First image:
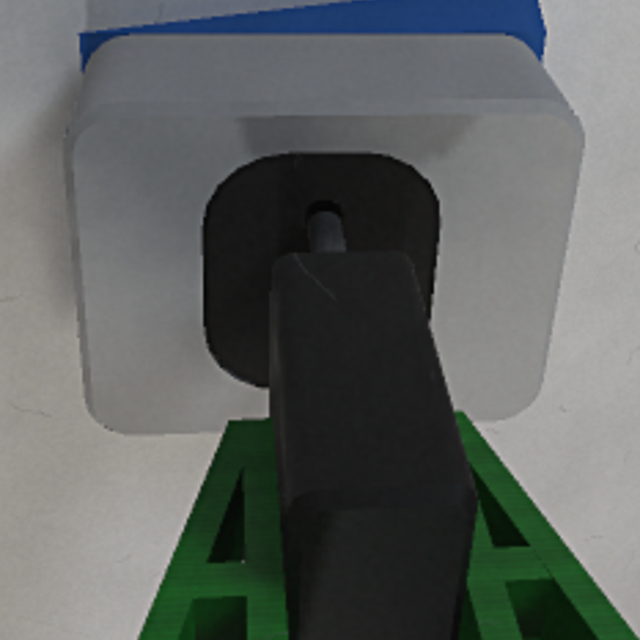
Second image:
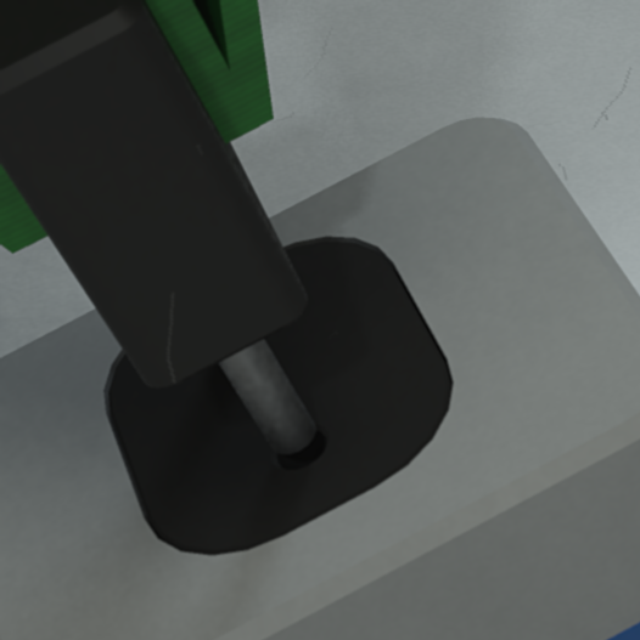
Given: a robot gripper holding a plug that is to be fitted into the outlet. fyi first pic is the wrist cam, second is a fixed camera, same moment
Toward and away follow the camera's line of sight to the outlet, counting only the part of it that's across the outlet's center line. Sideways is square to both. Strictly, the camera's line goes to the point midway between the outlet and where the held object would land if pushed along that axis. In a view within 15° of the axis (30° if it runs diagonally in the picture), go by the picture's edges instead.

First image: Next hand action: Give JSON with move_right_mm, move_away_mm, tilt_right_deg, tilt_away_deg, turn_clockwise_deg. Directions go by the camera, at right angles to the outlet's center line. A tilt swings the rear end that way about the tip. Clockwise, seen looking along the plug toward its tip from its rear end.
{"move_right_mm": 0.0, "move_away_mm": -0.2, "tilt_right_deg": 0, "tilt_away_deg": 0, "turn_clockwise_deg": 0}

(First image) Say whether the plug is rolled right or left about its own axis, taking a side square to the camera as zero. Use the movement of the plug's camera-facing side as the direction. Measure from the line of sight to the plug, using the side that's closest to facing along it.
Right
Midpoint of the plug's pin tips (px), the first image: [321, 284]
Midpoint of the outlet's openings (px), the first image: [320, 278]
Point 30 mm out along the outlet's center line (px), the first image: [346, 457]
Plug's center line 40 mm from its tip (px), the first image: [358, 551]
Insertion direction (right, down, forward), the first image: [-0.09, -0.43, 0.90]
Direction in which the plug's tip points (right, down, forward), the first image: [-0.08, -0.43, 0.90]
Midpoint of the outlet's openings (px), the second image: [272, 386]
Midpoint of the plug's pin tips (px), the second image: [268, 379]
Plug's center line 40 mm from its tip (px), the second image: [64, 43]
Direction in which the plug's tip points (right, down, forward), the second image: [0.31, 0.65, 0.69]
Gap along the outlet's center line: 1 mm
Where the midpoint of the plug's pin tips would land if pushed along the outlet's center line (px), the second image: [272, 387]
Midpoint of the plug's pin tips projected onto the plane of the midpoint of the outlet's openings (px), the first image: [320, 279]
